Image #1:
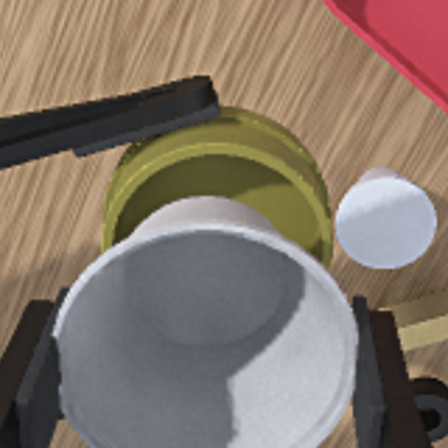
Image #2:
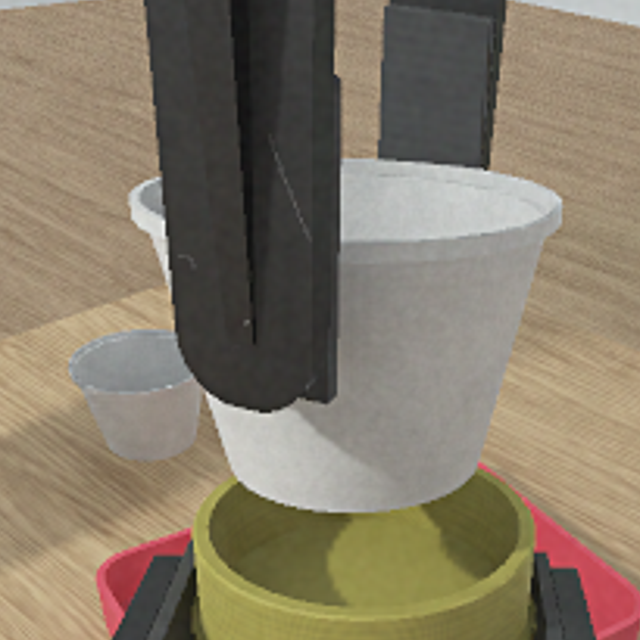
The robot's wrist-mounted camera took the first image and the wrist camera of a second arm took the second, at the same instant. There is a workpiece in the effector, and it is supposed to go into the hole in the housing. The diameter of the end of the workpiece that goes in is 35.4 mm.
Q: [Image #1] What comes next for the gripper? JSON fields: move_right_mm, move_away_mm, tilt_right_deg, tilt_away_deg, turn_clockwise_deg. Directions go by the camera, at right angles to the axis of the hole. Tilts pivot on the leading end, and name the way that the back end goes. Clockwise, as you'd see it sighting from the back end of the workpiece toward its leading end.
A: {"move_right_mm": 2.5, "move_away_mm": 0.7, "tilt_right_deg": -1, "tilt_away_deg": 1, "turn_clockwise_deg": 0}

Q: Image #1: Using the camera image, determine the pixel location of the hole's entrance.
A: (218, 253)

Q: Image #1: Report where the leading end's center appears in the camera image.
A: (207, 275)

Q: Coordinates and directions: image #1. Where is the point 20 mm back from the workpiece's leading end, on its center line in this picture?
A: (207, 320)

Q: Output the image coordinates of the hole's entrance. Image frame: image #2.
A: (366, 517)

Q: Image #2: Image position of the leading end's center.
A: (355, 453)

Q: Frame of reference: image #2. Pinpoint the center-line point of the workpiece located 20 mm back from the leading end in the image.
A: (353, 319)

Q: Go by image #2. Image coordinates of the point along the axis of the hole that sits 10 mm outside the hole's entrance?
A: (366, 459)

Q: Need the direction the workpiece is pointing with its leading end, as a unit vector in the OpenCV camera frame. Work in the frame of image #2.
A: [-0.03, 0.87, 0.49]

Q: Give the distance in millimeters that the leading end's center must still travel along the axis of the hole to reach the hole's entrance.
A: 11.9 mm

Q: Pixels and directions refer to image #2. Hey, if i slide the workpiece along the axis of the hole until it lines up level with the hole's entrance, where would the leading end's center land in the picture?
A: (356, 524)

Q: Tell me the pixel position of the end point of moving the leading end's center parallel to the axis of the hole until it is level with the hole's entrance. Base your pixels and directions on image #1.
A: (207, 250)
